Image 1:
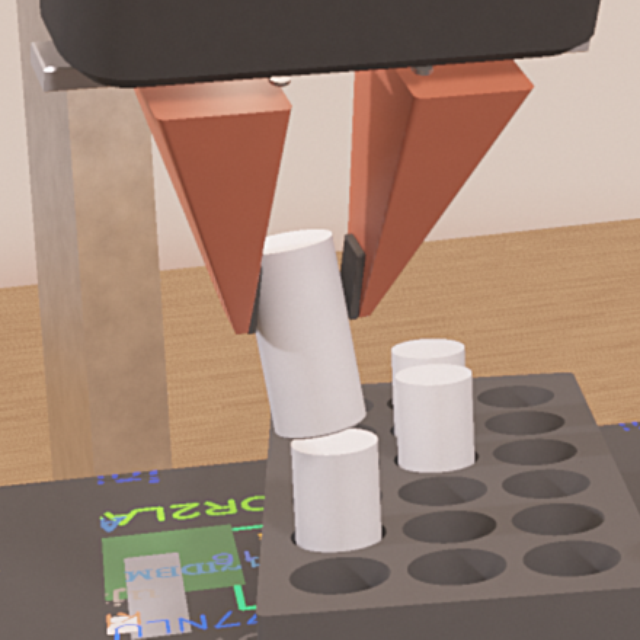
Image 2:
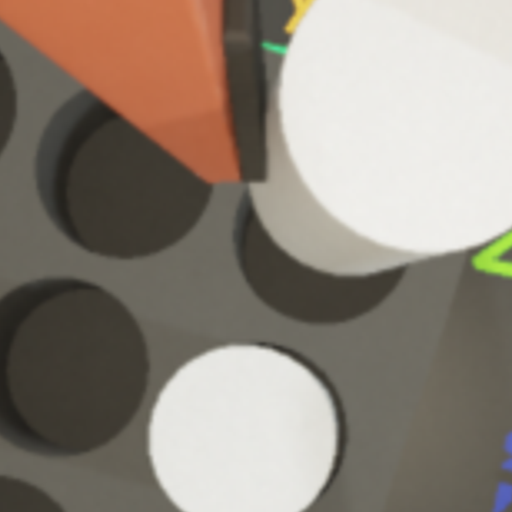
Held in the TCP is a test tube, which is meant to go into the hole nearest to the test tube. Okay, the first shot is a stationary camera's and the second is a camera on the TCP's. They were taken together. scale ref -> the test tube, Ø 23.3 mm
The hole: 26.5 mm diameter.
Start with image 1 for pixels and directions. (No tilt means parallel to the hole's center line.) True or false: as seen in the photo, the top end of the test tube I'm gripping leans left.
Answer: True
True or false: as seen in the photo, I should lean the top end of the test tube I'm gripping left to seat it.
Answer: False
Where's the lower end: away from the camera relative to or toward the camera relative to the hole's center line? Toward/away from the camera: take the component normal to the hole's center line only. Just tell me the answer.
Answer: Toward
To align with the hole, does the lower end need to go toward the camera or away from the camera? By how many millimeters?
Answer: Away, 3.0 mm
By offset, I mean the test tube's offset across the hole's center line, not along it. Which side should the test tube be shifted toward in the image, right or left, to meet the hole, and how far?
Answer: Right, 3.0 mm
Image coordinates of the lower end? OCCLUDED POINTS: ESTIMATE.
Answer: (321, 425)
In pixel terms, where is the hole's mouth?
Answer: (340, 575)
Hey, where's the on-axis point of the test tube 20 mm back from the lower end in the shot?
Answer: (307, 351)
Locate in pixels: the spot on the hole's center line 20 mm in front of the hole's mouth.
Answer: (336, 503)
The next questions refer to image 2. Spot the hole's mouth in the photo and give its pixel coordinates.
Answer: (322, 235)
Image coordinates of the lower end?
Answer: (349, 174)
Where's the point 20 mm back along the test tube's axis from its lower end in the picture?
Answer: (375, 151)
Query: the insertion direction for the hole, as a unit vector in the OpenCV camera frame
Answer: [-0.02, 0.01, 1.00]
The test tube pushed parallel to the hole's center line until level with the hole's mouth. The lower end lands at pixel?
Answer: (348, 222)
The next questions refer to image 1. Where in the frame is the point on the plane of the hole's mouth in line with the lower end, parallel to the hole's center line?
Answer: (328, 580)
